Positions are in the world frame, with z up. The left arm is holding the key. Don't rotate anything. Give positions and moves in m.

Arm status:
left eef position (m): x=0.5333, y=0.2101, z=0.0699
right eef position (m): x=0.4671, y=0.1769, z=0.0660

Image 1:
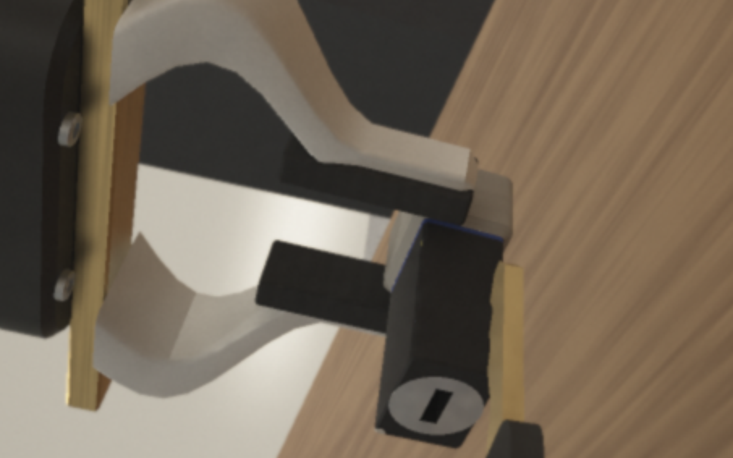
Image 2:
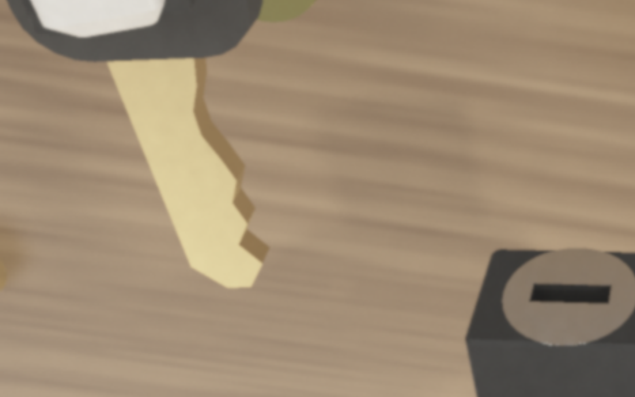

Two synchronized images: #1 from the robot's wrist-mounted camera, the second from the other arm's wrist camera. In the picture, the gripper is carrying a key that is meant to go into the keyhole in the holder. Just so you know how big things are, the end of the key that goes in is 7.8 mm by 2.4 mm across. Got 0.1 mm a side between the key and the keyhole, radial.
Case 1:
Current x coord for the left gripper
0.5333 m
